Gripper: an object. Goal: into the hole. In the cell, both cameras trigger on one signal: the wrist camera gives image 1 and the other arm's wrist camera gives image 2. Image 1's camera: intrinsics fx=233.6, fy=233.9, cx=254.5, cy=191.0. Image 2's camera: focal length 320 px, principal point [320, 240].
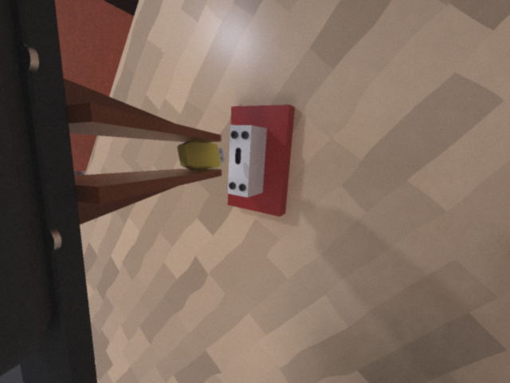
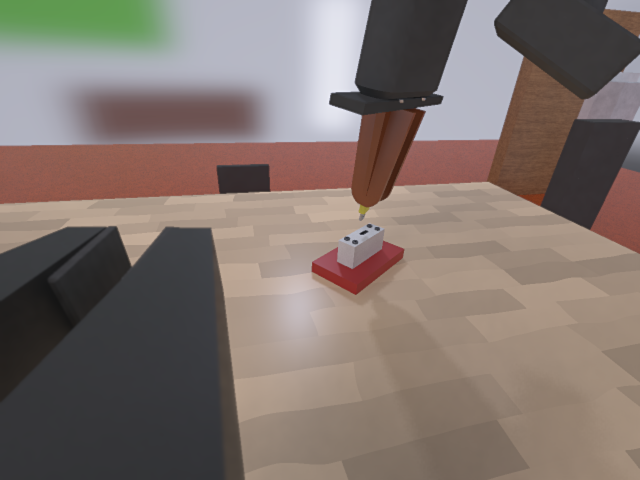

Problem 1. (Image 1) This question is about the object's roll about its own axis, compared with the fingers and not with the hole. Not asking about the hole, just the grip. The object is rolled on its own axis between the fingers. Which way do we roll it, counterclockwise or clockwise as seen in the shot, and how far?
Clockwise, 10°
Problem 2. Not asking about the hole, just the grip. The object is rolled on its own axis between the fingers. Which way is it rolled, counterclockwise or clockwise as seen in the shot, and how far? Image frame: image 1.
Counterclockwise, 10°
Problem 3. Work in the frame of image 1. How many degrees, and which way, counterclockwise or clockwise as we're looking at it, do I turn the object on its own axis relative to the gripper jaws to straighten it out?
10 degrees clockwise
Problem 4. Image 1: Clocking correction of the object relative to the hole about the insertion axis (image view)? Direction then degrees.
CW 14 deg
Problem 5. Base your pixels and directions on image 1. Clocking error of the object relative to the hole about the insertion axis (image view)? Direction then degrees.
CCW 14 deg
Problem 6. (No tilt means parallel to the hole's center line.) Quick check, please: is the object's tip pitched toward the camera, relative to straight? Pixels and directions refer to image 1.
No
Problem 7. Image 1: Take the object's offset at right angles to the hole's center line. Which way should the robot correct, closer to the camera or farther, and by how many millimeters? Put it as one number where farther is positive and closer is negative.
-4 mm
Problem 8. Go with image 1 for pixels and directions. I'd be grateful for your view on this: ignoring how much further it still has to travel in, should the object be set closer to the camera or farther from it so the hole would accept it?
closer
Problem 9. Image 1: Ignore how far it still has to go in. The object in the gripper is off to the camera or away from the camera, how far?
Away from the camera, 4 mm.
